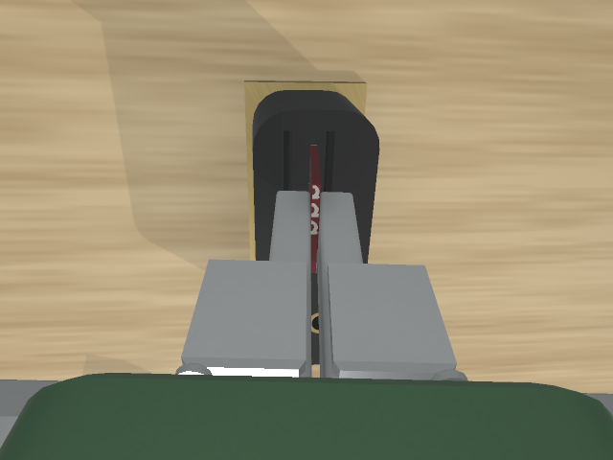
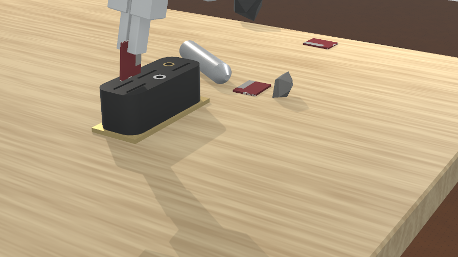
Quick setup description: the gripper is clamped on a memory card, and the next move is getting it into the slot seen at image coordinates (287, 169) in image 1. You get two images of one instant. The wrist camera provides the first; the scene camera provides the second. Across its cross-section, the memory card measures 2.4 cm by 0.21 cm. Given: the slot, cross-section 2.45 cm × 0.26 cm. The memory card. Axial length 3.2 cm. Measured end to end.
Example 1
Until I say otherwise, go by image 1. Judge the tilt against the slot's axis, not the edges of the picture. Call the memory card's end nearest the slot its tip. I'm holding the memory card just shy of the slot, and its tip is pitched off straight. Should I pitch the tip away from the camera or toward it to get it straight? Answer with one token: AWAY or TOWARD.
TOWARD

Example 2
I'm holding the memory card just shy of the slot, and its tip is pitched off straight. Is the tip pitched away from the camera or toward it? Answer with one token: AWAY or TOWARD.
AWAY

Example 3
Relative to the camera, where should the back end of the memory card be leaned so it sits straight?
Away from the camera

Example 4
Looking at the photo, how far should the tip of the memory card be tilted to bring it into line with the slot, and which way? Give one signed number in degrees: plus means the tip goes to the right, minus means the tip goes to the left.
-5.8°

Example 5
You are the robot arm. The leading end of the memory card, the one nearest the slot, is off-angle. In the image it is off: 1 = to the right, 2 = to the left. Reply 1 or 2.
1

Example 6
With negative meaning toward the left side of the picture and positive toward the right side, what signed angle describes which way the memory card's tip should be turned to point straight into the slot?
-5.8°

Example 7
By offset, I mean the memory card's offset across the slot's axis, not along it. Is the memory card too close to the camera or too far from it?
Too far

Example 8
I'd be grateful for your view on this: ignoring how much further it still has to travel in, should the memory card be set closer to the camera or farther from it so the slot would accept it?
closer

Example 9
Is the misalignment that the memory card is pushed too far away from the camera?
Yes

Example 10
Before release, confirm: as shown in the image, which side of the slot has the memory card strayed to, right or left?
Right

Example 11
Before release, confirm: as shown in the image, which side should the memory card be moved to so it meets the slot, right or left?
Left
